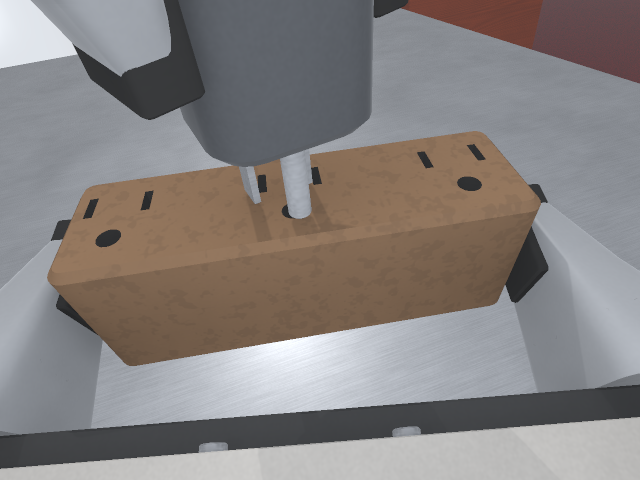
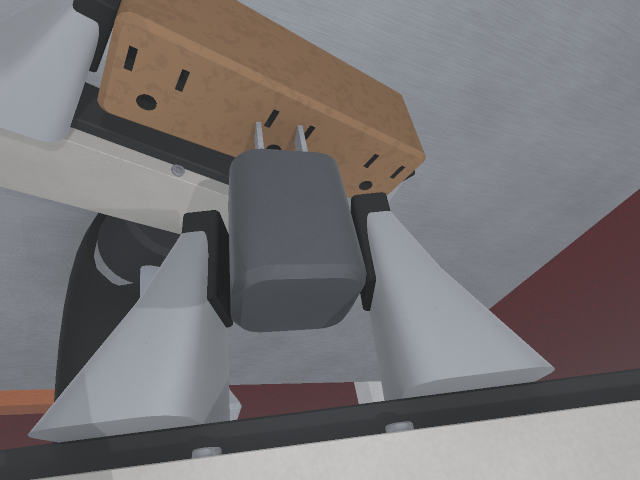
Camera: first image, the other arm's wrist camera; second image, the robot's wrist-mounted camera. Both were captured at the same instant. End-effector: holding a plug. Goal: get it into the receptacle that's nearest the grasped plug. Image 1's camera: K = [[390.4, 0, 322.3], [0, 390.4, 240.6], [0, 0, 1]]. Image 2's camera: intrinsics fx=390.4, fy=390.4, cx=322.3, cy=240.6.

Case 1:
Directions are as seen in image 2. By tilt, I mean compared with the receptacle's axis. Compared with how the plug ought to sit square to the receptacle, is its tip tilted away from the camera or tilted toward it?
Away from the camera
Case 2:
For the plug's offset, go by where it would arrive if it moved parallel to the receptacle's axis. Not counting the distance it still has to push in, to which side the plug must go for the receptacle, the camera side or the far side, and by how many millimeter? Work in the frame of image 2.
To the camera side, 1.9 mm.
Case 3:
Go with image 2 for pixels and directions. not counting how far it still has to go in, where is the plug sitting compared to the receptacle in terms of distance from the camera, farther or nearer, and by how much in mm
farther, 1.9 mm
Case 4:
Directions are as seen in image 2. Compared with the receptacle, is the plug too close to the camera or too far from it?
Too far
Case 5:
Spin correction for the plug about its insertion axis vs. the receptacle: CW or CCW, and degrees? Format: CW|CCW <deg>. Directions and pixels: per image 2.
CW 21
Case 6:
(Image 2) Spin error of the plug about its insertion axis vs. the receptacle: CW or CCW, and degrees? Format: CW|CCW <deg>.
CCW 21
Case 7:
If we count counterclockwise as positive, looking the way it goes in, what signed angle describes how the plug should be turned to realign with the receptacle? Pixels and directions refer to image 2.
-21°
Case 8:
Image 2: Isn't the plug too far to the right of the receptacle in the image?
No
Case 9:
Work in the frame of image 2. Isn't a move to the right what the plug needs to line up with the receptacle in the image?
Yes
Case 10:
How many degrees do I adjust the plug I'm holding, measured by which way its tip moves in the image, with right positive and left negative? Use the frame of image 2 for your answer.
2°
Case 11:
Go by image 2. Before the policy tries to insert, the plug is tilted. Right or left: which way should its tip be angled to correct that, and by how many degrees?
Right, 2 degrees
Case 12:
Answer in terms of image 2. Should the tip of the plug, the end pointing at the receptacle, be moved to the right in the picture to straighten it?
Yes
